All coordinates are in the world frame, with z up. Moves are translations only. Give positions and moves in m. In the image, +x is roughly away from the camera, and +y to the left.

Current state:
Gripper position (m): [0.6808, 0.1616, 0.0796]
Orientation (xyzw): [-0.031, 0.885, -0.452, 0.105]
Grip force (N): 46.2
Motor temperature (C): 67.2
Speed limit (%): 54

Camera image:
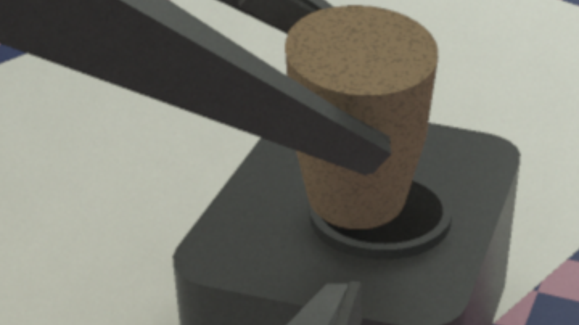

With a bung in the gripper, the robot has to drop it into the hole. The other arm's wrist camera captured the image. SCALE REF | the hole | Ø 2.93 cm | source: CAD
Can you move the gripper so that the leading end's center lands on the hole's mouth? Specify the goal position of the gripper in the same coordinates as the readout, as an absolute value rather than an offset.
[0.6907, 0.1561, 0.0698]
